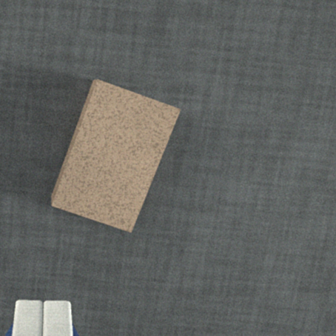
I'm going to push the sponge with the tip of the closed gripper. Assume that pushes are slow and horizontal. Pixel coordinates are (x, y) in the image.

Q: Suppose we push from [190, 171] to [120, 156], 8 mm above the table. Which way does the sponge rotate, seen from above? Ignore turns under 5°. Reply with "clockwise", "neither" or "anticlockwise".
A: neither
